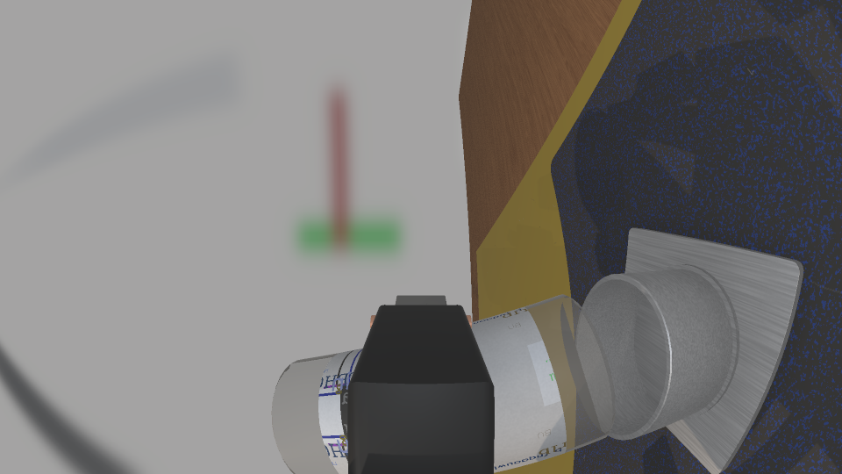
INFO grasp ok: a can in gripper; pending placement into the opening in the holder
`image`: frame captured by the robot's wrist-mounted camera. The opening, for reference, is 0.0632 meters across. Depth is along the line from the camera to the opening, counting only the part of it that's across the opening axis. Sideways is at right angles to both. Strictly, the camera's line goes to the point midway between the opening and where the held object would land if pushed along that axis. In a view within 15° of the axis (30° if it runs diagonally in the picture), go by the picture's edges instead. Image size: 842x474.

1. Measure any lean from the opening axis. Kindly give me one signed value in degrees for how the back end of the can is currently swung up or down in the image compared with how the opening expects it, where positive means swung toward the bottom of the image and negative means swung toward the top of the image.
+11.5°
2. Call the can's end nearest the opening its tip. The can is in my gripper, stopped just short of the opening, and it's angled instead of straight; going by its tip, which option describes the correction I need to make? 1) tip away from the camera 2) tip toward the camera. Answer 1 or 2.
1
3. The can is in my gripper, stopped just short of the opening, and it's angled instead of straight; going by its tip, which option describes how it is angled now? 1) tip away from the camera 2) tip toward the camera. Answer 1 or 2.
2
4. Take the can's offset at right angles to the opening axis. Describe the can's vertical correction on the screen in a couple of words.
Move it up
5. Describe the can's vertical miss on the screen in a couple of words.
Too far down
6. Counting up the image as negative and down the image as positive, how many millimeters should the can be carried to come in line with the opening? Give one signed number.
-0.7 mm
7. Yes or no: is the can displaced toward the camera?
No
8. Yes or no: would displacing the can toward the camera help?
Yes
